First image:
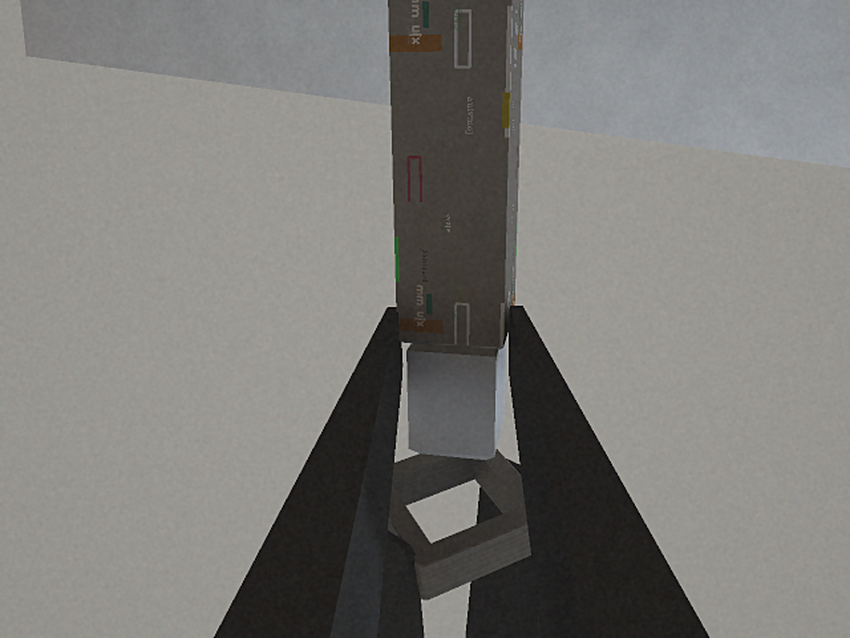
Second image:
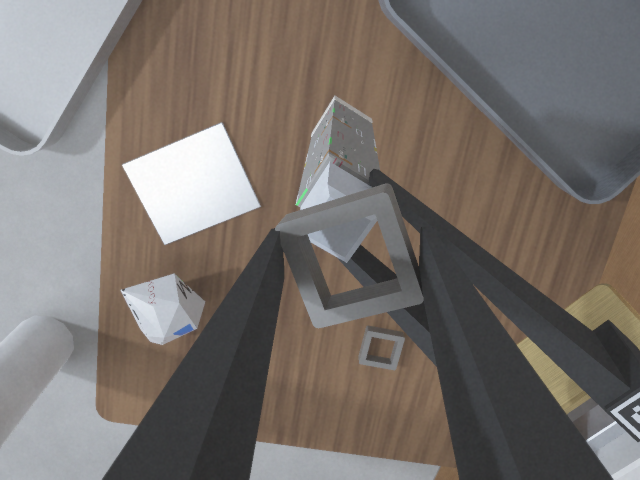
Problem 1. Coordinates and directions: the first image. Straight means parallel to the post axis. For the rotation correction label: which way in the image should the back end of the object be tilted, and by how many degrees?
Left, 2°
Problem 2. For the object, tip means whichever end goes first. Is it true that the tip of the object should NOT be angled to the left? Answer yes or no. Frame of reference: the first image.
yes
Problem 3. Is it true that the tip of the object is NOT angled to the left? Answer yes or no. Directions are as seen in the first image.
no
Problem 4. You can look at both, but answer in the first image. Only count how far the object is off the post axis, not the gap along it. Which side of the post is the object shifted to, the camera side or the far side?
The camera side, 5.4 mm.
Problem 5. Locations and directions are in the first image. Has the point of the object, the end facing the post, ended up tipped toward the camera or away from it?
Toward the camera
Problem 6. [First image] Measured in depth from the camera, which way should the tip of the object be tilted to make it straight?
Away from the camera
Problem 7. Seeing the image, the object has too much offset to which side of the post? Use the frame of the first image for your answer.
The left
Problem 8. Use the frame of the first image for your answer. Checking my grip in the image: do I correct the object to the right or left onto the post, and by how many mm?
Right, 0.9 mm
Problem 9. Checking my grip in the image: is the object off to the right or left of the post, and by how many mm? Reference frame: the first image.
Left, 0.9 mm
